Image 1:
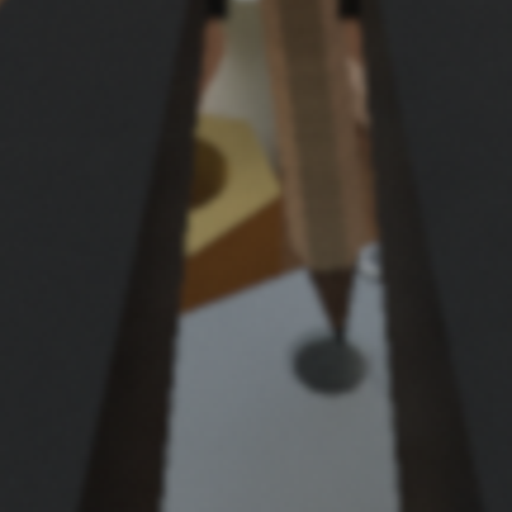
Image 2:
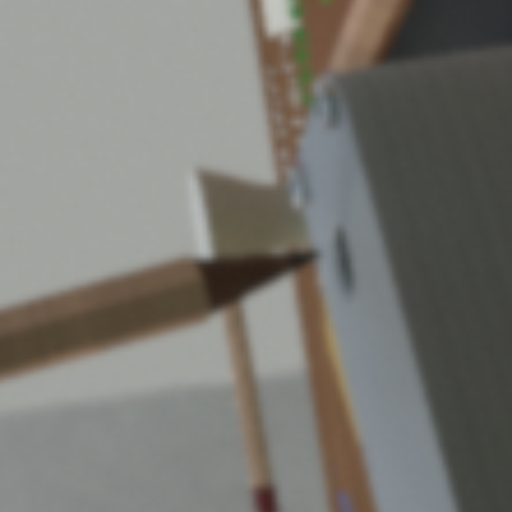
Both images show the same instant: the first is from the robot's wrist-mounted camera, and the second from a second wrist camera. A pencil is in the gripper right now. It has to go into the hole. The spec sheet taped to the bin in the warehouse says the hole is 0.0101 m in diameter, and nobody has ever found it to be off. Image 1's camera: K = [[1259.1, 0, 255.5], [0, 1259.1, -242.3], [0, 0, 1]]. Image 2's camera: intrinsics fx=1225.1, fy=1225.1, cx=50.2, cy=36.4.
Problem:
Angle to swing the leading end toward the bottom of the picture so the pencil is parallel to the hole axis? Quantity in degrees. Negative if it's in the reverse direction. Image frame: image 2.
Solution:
7

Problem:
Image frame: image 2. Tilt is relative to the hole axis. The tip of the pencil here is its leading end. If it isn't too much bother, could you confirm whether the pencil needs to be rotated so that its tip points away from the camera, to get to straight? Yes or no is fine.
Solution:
No

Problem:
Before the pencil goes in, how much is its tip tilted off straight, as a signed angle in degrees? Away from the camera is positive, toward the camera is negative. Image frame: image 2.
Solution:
+4°

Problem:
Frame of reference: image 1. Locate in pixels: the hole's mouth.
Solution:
(330, 360)

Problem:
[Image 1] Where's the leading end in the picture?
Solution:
(341, 344)

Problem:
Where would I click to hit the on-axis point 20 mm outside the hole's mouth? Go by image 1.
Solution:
(332, 236)

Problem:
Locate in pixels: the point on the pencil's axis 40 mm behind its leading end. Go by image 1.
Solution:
(313, 104)

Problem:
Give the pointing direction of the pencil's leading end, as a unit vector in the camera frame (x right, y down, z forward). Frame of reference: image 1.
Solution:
[0.11, 0.91, 0.41]

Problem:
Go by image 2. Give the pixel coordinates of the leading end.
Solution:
(319, 253)

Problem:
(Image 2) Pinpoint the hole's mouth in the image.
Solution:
(340, 259)

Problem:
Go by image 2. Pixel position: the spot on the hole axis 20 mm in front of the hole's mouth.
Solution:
(200, 280)

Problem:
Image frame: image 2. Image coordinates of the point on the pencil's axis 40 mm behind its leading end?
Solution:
(46, 331)

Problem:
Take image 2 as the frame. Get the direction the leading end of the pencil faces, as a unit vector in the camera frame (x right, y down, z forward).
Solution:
[0.96, -0.25, 0.11]

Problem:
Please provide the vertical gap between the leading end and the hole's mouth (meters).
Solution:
0.0028 m

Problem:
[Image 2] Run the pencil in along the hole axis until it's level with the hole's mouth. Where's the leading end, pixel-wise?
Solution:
(339, 250)

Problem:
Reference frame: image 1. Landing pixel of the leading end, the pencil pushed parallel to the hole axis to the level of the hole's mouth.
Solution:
(340, 360)
